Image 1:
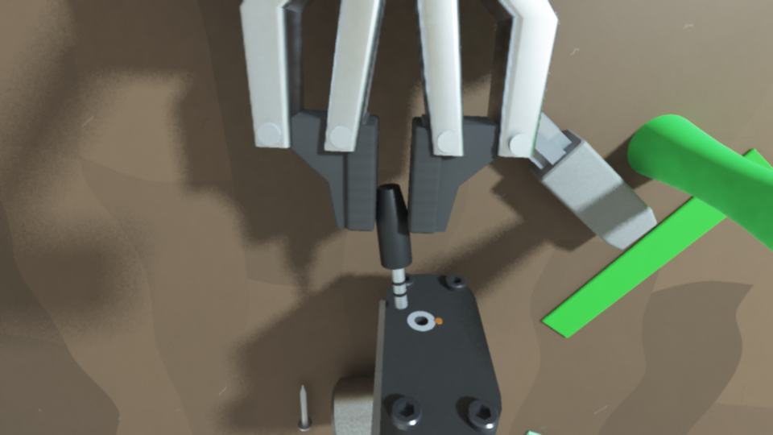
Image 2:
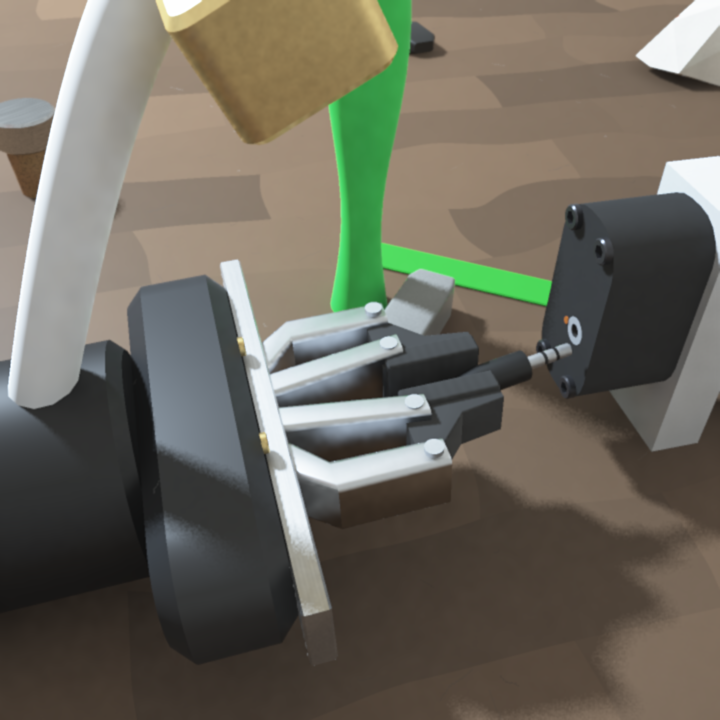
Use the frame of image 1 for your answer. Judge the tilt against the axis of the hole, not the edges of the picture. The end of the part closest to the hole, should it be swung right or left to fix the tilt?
It should be swung left.
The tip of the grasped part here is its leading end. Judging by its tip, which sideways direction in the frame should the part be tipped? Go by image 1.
Left
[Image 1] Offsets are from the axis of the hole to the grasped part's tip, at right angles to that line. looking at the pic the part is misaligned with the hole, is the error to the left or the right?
to the left
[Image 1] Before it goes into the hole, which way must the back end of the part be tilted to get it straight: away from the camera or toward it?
The back end must be tilted 5° toward the camera.
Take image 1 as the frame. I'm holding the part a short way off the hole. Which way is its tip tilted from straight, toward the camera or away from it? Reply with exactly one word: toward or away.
toward
